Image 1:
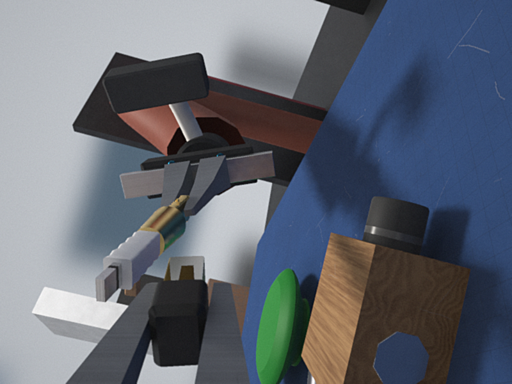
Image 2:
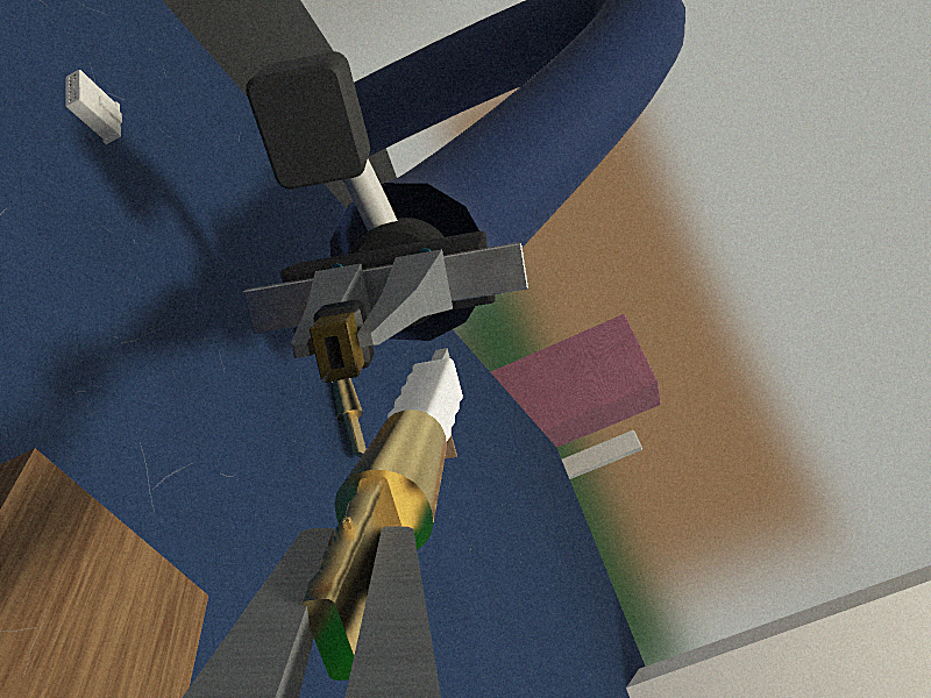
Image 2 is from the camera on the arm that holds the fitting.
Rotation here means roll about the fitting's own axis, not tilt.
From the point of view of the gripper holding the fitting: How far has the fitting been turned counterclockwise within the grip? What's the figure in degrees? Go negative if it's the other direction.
12
